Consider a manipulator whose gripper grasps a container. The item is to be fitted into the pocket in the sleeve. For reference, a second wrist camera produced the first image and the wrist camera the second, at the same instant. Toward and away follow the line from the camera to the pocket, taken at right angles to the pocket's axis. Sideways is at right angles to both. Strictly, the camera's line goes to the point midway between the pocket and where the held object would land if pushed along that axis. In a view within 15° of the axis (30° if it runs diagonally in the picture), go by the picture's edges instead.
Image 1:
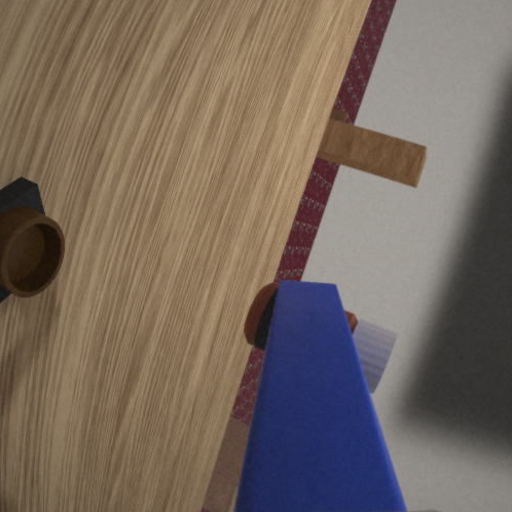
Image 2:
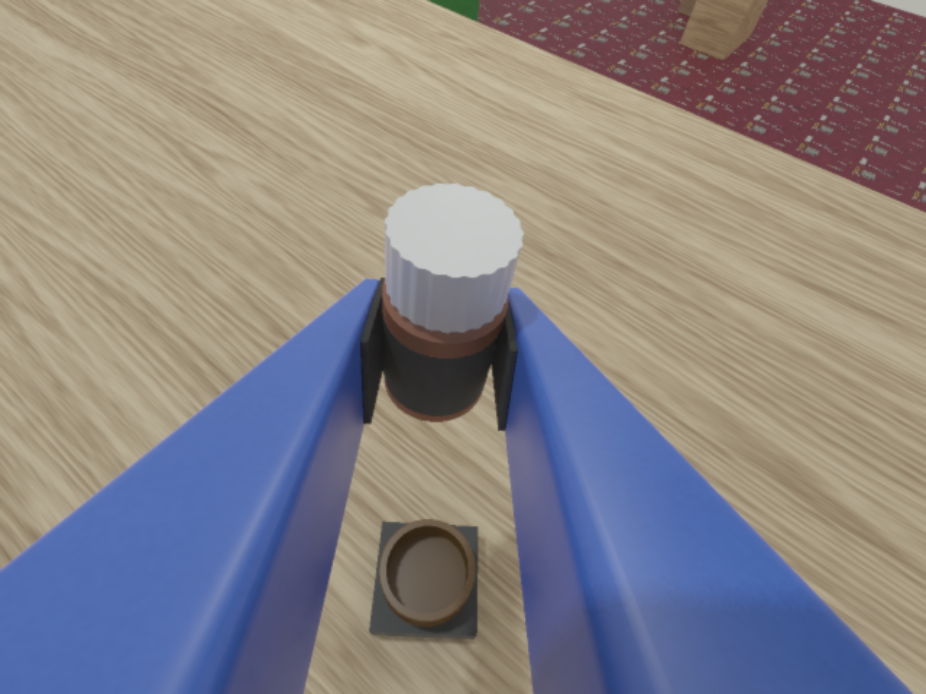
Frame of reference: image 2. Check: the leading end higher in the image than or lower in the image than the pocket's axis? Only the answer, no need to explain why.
Higher
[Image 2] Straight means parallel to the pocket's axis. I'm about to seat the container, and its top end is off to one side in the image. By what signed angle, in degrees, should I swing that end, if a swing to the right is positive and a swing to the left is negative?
-3°
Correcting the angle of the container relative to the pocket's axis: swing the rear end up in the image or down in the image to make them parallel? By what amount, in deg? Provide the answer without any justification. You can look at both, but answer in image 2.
1° down
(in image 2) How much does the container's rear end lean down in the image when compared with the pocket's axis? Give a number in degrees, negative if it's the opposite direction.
-1
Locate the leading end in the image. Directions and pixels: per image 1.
(256, 310)
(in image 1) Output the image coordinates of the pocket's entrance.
(35, 258)
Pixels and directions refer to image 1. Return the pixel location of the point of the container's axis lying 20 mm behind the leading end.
(316, 335)
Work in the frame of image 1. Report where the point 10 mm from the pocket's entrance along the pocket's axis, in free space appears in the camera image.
(51, 268)
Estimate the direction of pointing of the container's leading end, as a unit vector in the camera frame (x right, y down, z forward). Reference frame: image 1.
[-0.92, -0.34, 0.18]
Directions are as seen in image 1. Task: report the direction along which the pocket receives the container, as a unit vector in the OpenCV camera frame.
[-0.92, -0.31, 0.22]
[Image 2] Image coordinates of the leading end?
(433, 382)
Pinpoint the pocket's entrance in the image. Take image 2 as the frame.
(427, 567)
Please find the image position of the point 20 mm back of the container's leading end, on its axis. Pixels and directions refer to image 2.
(441, 323)
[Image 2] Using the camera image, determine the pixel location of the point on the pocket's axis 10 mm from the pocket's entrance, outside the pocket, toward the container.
(427, 560)
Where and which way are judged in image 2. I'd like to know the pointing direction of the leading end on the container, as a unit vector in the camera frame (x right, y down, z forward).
[-0.12, 0.57, 0.81]
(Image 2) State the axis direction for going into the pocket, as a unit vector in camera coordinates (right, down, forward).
[-0.07, 0.57, 0.82]
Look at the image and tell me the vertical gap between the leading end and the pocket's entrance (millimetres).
82
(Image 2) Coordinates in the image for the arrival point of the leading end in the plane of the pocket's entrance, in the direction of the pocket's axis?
(428, 504)
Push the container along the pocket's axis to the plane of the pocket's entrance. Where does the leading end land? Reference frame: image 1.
(72, 226)
